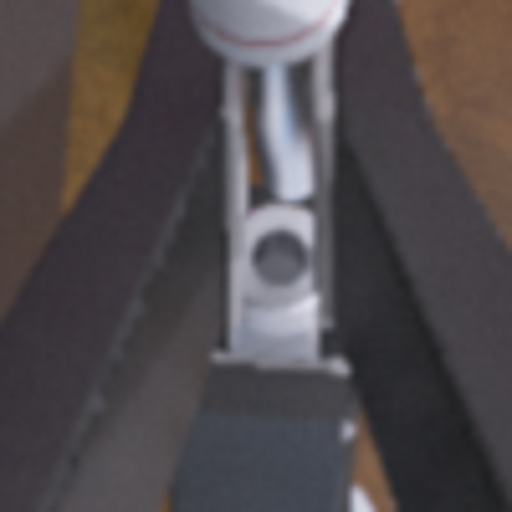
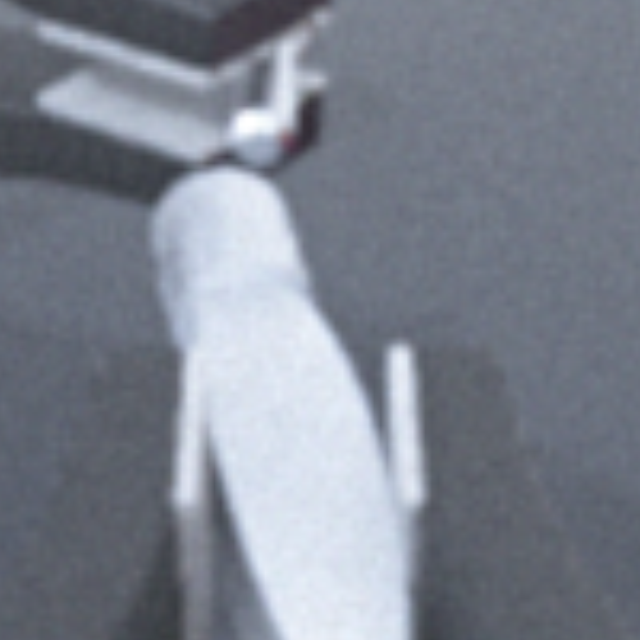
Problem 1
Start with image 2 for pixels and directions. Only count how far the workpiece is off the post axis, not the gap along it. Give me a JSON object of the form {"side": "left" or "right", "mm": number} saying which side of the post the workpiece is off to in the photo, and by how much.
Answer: {"side": "left", "mm": 3.2}
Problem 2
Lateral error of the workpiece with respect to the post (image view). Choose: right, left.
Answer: Left
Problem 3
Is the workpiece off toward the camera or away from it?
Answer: away
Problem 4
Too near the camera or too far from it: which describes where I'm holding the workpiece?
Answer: Too far from it.
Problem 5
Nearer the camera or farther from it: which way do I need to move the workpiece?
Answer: Nearer the camera.
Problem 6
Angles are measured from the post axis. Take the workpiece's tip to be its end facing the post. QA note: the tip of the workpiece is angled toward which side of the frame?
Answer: Left
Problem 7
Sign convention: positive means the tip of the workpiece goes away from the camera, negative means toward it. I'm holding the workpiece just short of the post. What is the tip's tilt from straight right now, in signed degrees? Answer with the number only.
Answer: -4
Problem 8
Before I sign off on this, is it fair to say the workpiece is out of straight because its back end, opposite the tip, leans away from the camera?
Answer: Yes
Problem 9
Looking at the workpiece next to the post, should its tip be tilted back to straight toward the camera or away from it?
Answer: Its tip should be tilted back away from the camera.
